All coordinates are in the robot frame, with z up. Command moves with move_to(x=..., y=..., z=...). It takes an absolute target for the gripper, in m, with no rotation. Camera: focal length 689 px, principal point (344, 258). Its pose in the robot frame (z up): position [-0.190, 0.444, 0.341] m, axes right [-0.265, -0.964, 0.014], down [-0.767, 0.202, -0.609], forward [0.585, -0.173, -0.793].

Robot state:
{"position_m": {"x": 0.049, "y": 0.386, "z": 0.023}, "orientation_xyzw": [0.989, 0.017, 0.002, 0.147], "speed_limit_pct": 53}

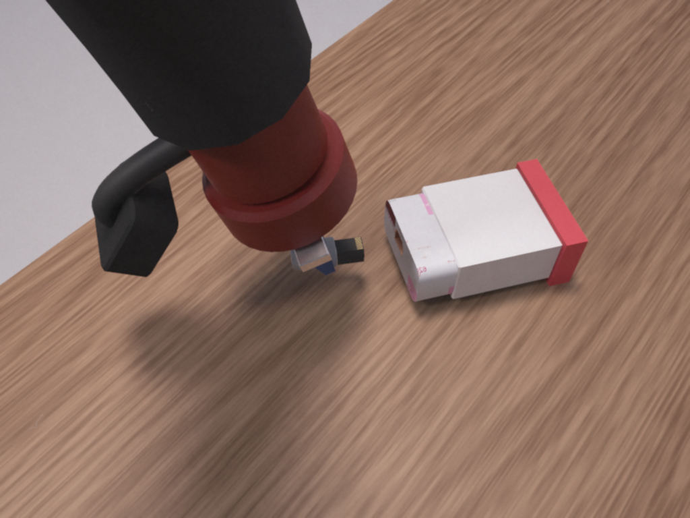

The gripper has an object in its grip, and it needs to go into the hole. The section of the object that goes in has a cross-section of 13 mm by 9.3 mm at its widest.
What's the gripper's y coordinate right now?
0.386 m
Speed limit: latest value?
53%
